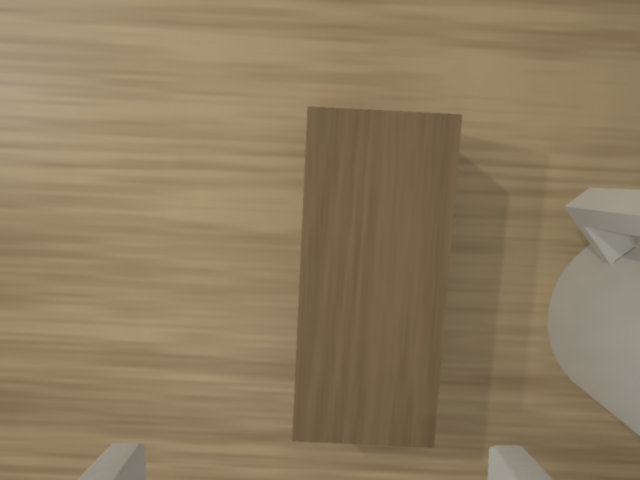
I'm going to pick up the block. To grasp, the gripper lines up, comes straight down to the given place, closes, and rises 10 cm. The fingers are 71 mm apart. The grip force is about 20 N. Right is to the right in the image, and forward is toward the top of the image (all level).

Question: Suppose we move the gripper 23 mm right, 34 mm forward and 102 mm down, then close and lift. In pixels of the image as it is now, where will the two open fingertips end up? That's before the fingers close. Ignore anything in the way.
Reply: [286, 240] and [462, 241]

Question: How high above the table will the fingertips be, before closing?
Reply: 15 mm

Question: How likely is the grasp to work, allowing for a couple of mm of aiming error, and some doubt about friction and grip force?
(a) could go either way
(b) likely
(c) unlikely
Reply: b
